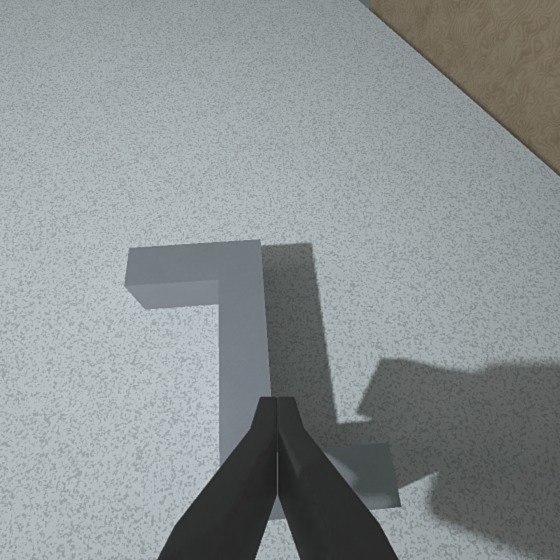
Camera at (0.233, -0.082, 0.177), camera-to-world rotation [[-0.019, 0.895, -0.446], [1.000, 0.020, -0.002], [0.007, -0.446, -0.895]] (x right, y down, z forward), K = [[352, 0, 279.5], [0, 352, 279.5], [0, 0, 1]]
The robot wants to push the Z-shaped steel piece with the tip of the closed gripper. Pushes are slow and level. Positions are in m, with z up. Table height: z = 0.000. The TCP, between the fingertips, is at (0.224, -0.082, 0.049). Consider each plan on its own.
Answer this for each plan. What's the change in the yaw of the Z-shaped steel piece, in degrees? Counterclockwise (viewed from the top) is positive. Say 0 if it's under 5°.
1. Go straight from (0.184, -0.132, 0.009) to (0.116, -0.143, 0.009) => -16
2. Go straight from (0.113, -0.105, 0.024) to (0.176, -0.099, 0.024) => 0
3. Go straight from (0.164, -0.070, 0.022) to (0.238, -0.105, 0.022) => -23
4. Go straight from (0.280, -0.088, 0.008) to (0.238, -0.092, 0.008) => 0
